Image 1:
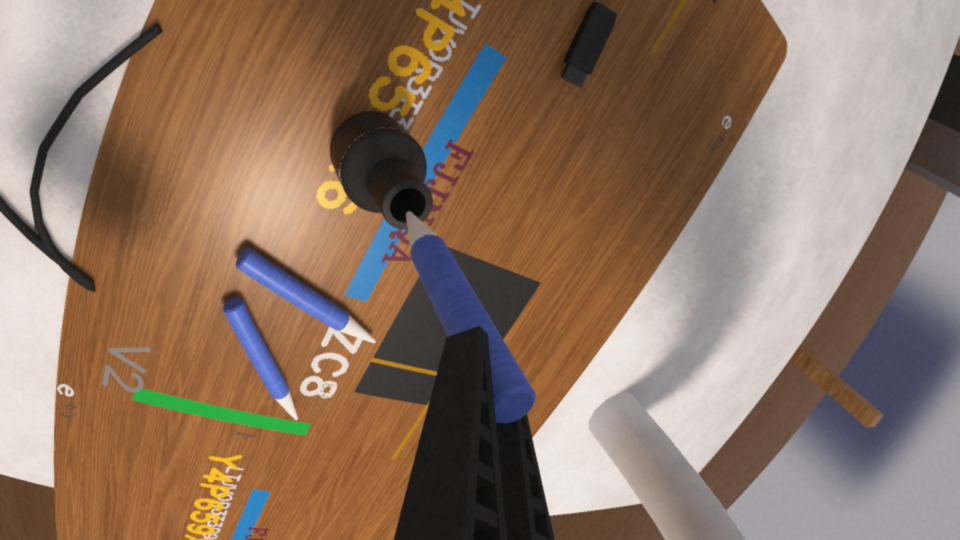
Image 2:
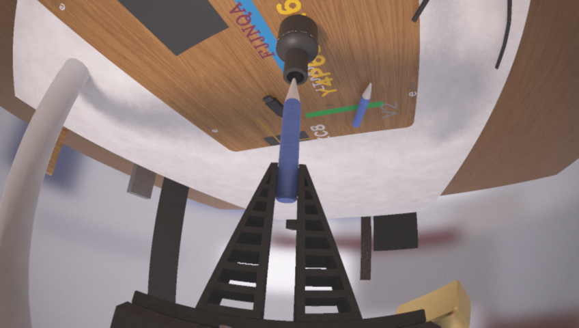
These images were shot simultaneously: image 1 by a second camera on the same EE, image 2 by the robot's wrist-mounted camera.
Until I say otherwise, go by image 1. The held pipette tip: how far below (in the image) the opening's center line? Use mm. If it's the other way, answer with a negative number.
+2
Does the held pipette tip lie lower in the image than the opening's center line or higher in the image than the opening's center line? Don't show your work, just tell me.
lower
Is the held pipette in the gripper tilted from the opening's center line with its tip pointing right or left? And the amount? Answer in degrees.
right, 2.9°
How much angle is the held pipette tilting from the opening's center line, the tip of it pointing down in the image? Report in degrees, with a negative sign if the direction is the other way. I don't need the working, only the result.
-1.7
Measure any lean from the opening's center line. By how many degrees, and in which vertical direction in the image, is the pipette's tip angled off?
1.7° up
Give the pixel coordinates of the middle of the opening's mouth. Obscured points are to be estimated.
(407,205)
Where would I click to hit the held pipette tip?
(408,214)
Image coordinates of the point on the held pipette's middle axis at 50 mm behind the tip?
(449,291)
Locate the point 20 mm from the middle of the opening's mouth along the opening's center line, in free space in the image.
(424,228)
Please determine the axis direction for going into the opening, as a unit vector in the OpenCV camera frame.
[-0.40, -0.49, 0.77]
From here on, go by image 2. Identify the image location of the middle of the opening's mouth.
(295,77)
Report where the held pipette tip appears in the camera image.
(294,79)
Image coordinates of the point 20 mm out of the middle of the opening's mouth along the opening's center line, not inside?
(294,96)
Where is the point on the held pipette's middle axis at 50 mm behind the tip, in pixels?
(290,130)
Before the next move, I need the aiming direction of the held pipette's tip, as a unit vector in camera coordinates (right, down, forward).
[0.06, -0.90, 0.44]
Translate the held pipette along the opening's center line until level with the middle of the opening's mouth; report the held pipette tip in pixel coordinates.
(294,75)
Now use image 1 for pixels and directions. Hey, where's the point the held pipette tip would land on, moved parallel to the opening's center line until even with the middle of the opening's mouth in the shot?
(405,209)
